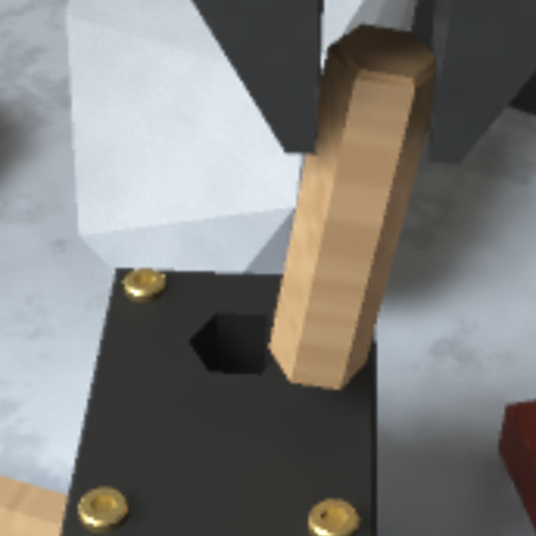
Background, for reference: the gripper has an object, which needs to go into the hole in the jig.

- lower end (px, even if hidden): (316, 359)
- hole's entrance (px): (238, 343)
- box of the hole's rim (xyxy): [190, 313, 285, 374]
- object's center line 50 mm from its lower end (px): (384, 59)
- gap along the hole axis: 7.3 mm
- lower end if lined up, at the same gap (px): (237, 306)
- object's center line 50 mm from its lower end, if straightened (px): (329, 46)
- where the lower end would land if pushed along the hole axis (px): (314, 396)
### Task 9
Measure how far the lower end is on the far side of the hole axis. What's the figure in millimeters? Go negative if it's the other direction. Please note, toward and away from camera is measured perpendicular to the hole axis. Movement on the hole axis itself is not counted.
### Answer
-10.9
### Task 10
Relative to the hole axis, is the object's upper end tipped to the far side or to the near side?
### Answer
near side
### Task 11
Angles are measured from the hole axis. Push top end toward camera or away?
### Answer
away
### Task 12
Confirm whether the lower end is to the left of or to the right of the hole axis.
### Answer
right
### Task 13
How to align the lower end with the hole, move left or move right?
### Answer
left
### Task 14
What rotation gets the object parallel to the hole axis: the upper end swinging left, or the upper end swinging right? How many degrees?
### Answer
left, 7°
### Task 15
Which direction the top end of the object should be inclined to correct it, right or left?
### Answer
It should be inclined to the left.
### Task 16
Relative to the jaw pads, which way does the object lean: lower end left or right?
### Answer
left
